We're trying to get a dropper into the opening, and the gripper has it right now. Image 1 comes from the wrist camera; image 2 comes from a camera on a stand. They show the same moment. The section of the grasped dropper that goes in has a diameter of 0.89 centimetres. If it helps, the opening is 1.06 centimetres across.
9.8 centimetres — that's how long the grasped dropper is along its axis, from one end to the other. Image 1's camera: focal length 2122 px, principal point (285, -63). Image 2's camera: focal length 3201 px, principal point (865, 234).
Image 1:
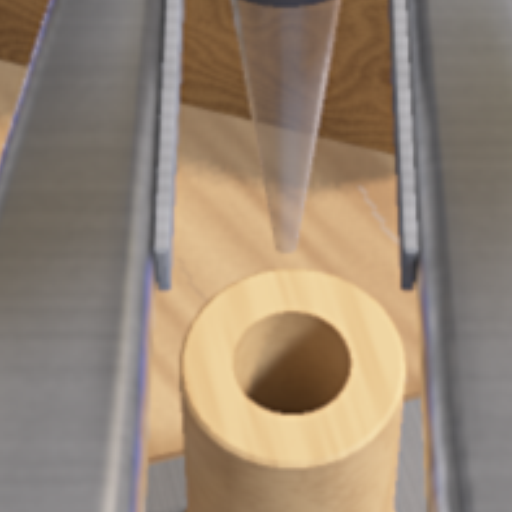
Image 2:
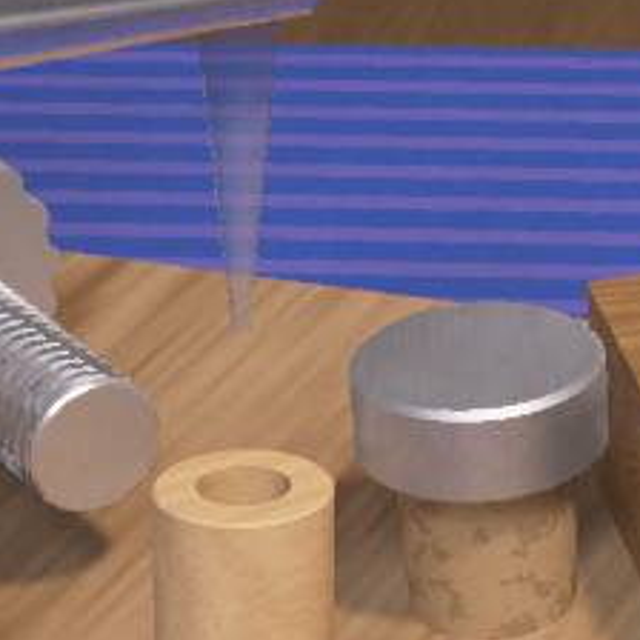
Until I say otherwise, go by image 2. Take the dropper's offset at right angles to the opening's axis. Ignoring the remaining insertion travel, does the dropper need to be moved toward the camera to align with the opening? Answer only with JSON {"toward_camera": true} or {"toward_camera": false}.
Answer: {"toward_camera": true}
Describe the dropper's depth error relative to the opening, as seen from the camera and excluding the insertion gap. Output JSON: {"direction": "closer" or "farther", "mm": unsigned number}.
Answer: {"direction": "farther", "mm": 0.6}
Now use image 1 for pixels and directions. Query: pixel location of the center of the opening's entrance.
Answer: (292, 362)
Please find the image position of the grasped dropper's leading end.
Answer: (285, 244)
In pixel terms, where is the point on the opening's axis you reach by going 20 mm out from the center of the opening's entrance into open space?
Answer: (294, 233)
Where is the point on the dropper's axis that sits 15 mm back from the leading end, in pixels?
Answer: (285, 133)
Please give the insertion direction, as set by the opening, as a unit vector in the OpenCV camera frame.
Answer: [-0.01, 0.67, 0.74]
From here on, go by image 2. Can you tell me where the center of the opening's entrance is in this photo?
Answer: (243, 485)
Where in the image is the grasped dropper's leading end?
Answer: (240, 331)
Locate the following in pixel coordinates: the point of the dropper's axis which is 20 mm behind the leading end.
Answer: (239, 159)
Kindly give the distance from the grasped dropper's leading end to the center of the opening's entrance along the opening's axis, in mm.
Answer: 18.2
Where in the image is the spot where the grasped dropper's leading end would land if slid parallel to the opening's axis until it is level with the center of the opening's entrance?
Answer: (241, 483)
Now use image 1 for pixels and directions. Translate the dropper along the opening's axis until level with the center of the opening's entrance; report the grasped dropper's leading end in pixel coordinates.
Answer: (284, 361)
